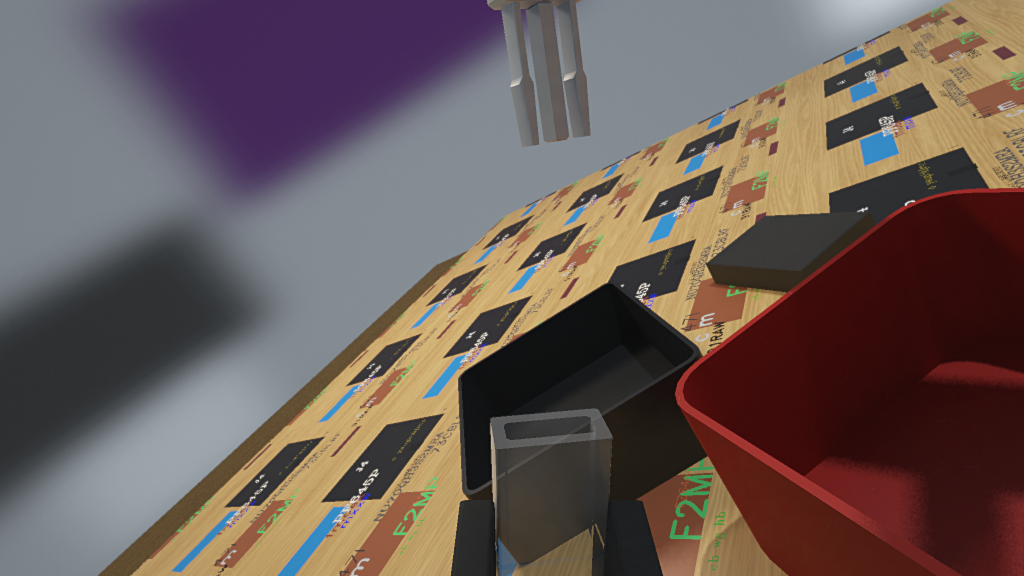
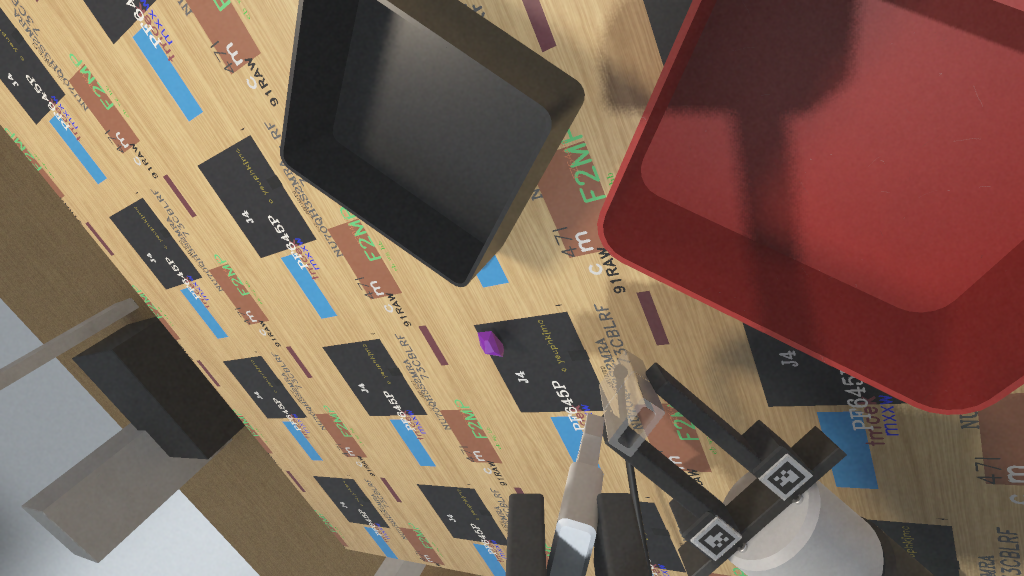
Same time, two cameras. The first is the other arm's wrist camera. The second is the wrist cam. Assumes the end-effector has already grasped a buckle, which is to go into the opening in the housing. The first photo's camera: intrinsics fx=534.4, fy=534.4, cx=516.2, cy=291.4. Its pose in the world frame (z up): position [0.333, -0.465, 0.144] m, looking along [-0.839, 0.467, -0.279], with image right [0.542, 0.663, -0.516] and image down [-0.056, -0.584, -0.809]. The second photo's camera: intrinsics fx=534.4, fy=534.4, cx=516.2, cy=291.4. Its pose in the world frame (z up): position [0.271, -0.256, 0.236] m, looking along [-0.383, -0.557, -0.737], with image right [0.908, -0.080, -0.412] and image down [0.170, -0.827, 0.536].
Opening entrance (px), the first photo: (549, 427)
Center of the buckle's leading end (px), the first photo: (556, 141)
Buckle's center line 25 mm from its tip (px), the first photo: (541, 22)
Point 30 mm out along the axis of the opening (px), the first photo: (550, 292)
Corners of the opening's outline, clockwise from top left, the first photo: (503, 423), (589, 415), (597, 431), (506, 440)
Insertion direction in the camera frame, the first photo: [0.01, 0.94, 0.33]
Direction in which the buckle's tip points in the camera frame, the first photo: [0.16, 0.95, 0.28]
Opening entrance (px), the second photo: (636, 427)
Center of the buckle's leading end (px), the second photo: (590, 438)
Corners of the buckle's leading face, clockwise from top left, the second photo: (587, 412), (605, 417), (593, 463), (576, 458)
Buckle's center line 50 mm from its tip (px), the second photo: (567, 563)
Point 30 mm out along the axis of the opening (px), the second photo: (647, 466)
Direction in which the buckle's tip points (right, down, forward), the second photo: [0.22, -0.27, 0.94]
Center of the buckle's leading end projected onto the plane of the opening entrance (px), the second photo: (584, 373)
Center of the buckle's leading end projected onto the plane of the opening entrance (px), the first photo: (554, 360)

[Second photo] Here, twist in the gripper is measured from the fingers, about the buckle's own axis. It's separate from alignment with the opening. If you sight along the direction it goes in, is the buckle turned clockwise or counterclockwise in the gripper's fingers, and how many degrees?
Clockwise, 11 degrees

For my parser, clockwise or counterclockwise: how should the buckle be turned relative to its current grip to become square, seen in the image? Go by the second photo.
counterclockwise

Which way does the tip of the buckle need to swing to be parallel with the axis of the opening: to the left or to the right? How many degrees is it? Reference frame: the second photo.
Left, 8 degrees

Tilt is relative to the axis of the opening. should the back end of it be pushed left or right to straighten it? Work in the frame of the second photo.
right

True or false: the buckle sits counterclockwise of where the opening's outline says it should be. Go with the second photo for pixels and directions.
True.

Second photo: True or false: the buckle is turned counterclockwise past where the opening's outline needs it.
True

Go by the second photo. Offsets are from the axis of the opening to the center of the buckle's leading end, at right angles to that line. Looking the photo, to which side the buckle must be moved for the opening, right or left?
Right

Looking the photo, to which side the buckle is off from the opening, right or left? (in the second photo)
Left

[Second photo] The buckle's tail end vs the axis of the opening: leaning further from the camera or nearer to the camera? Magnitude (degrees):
Further, 2 degrees

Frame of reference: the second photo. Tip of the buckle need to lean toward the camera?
No

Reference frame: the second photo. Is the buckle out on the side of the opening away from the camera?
No

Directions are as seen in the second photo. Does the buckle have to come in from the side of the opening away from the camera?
No

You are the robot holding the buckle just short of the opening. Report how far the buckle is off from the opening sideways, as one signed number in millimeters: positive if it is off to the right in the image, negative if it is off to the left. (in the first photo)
+0.9 mm

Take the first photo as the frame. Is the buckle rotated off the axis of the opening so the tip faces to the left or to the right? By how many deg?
Right, 8 degrees

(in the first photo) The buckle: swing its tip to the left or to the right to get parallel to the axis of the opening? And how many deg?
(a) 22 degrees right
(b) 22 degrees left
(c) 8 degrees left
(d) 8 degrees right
c
